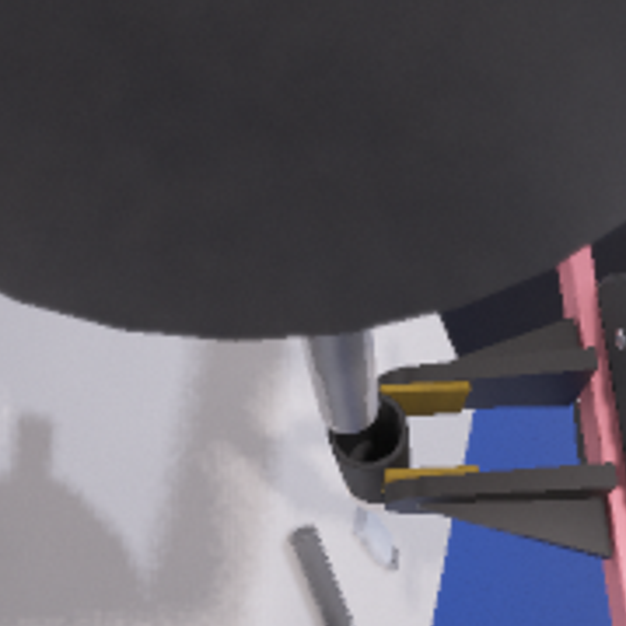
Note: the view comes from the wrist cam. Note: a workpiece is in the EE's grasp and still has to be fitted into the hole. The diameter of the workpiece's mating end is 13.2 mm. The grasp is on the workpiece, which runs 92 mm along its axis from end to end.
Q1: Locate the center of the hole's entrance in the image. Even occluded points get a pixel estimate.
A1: (367, 429)

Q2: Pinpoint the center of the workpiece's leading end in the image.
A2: (348, 406)

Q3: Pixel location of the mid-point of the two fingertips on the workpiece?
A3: (316, 229)

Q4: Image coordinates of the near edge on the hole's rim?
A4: (375, 462)

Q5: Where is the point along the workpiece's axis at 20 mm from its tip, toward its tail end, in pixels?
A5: (343, 373)

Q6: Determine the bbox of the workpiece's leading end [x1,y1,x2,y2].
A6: [321, 380, 375, 432]

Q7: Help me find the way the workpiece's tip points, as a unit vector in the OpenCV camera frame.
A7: [0.02, 0.45, 0.89]

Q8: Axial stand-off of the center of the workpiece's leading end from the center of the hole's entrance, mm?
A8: Hard to tell at this size: roughly 15 to 38 mm. A closer look would help.

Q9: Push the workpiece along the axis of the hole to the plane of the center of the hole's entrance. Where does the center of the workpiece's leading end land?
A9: (356, 434)

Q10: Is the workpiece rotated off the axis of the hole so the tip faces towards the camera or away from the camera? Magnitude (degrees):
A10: 2° towards

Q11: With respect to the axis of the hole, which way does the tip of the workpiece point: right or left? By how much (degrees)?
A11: 2° left

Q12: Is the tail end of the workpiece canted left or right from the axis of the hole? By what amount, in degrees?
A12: 2° right
